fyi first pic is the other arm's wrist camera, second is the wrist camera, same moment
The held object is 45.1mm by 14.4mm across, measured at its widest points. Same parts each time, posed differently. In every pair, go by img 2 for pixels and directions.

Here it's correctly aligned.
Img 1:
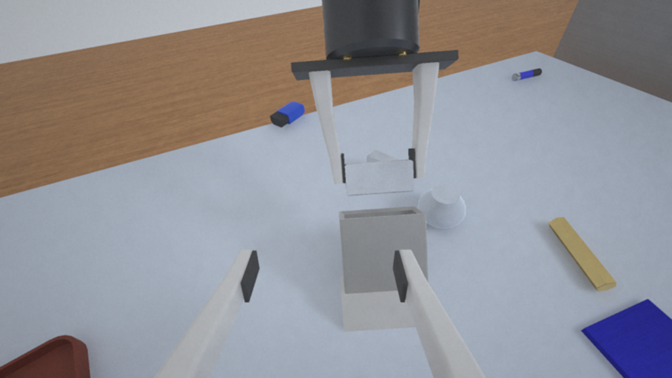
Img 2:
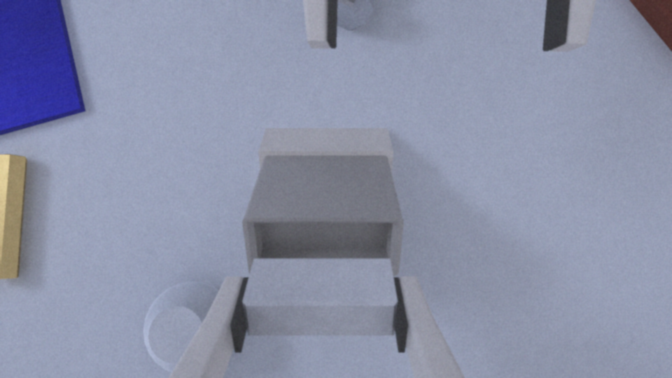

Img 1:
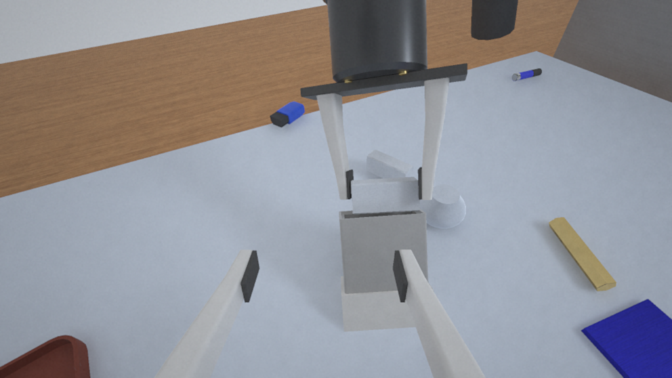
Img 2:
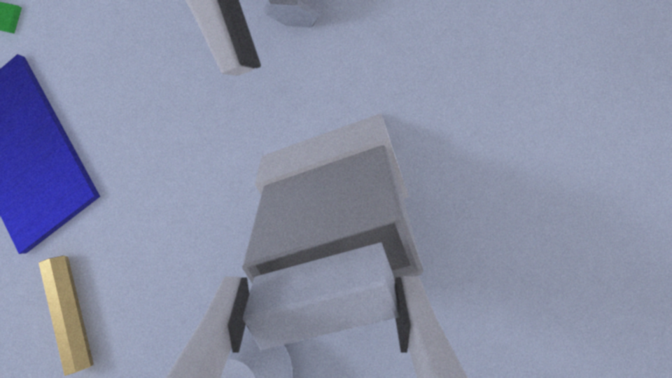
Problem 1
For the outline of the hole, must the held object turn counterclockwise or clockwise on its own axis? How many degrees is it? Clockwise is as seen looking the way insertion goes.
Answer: Counterclockwise, 1 degree
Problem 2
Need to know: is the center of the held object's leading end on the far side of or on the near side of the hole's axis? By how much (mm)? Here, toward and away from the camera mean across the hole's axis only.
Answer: Far side, 1 mm
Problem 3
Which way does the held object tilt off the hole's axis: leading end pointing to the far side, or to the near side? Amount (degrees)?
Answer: Far side, 5 degrees
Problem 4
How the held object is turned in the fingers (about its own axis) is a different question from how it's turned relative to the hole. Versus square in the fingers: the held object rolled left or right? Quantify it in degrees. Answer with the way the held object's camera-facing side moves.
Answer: Left, 19 degrees
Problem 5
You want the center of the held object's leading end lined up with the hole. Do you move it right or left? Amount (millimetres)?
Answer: Right, 3 mm
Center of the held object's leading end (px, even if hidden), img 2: (323, 274)
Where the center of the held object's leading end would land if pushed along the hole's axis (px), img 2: (323, 271)
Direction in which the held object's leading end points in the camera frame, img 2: [0.04, -0.44, 0.90]

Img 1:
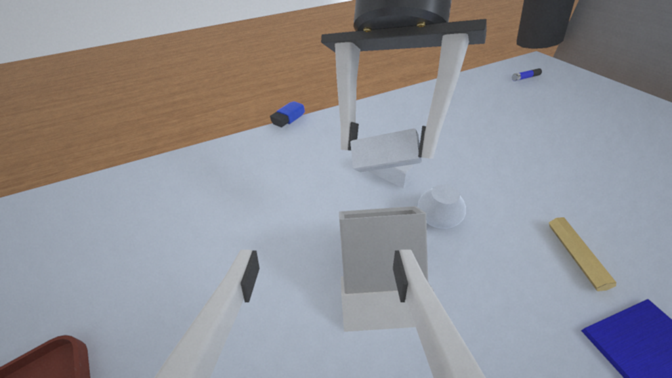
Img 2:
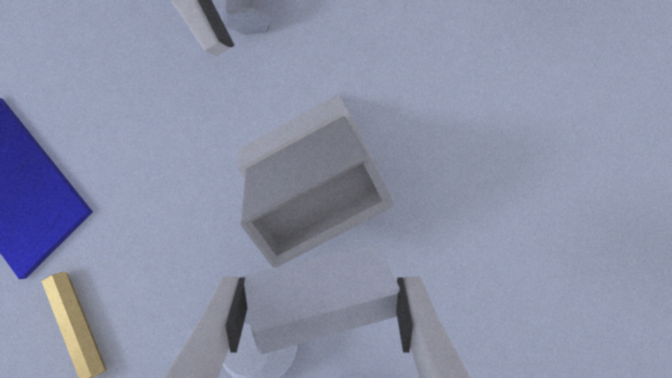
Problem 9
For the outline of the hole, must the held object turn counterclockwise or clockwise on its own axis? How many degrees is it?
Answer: Counterclockwise, 22 degrees
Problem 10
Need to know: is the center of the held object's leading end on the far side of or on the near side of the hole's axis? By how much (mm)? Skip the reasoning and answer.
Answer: Far side, 3 mm
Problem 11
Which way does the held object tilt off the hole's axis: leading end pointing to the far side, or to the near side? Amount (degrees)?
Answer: Near side, 14 degrees
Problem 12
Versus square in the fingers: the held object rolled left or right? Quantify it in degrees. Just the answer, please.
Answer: Left, 3 degrees
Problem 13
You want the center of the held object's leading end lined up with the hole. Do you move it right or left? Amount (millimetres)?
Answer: Right, 6 mm
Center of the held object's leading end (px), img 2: (313, 270)
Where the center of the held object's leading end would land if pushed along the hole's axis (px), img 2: (305, 223)
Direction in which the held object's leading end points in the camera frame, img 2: [-0.27, -0.61, 0.75]

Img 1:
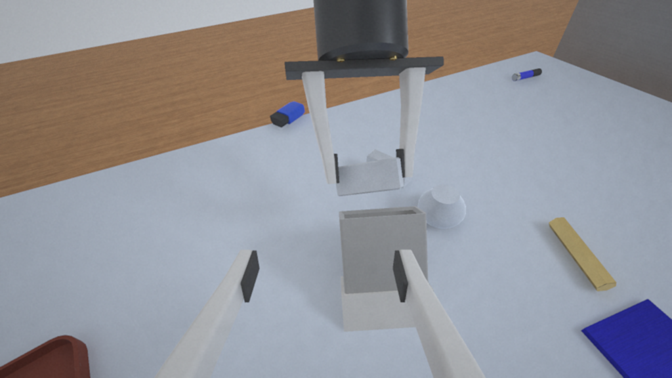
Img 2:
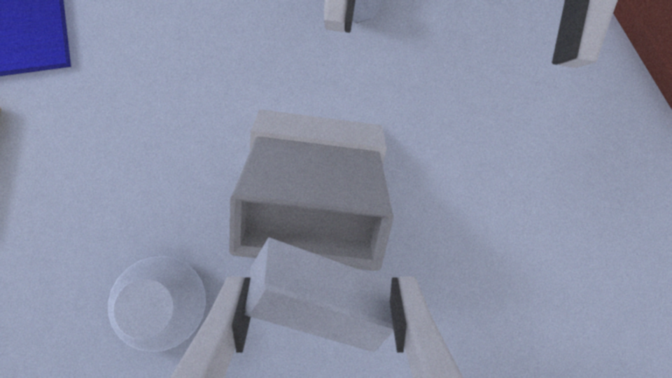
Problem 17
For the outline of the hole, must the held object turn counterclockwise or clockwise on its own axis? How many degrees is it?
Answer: Counterclockwise, 21 degrees
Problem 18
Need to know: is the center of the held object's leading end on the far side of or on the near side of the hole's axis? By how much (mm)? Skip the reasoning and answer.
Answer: Far side, 5 mm
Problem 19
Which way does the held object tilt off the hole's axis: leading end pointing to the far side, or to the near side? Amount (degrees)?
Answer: Near side, 4 degrees
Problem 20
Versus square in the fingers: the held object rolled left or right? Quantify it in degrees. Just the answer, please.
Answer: Right, 29 degrees
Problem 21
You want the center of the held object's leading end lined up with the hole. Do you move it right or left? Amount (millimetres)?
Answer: Left, 5 mm
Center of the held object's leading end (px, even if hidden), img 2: (321, 271)
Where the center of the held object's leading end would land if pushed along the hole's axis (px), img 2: (322, 246)
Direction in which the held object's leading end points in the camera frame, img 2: [-0.07, -0.56, 0.82]

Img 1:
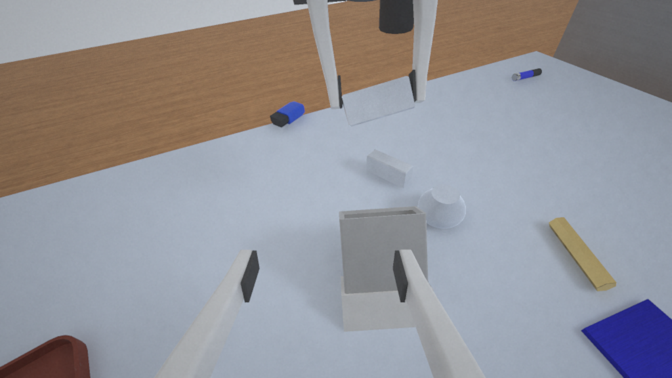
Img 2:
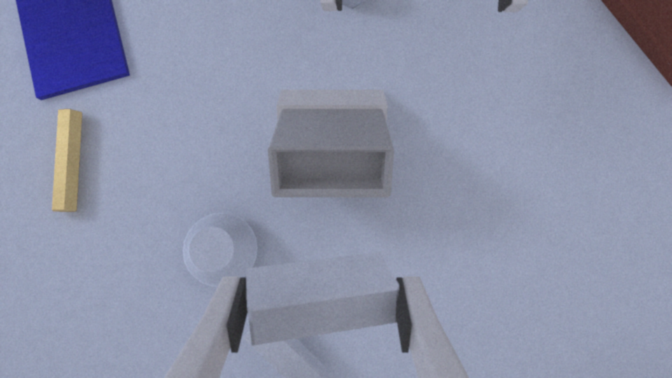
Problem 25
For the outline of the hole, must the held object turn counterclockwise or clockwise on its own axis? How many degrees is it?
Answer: 0 degrees
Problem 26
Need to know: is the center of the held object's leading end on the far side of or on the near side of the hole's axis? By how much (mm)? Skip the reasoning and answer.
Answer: Far side, 6 mm
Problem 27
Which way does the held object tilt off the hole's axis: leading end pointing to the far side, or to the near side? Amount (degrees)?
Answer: Far side, 7 degrees
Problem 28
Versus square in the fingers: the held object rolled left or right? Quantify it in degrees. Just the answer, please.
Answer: Left, 1 degree
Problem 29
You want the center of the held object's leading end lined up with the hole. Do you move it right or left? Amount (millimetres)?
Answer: Right, 5 mm
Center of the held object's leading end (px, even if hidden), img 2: (315, 276)
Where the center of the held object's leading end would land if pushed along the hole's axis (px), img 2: (321, 183)
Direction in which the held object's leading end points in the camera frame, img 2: [-0.21, -0.39, 0.90]

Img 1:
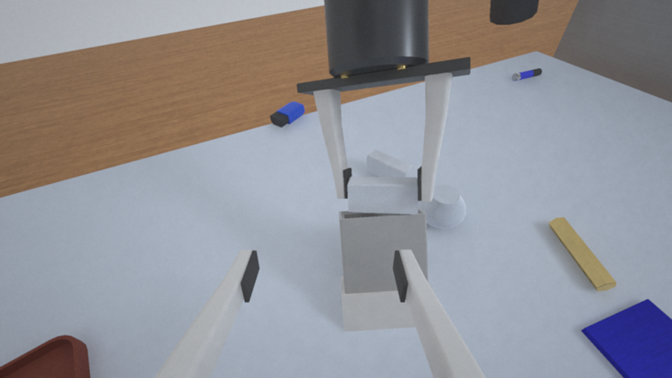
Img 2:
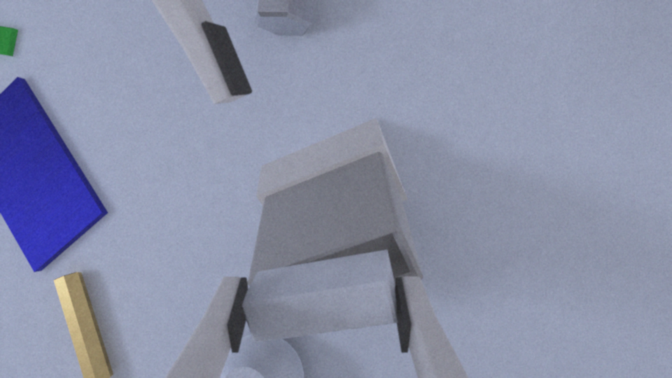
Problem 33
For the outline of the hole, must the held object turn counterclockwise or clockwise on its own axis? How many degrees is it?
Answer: Counterclockwise, 10 degrees
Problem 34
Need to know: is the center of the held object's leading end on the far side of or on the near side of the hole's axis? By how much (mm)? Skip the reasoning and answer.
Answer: Near side, 4 mm
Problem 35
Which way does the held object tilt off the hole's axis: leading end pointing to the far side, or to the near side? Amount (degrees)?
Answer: Far side, 15 degrees
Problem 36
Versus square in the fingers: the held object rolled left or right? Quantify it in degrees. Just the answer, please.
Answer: Left, 14 degrees
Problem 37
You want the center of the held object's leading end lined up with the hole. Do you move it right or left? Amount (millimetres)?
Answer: Right, 3 mm
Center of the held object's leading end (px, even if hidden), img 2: (326, 277)
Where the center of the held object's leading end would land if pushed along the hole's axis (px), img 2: (326, 271)
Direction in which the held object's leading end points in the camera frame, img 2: [0.10, -0.32, 0.94]
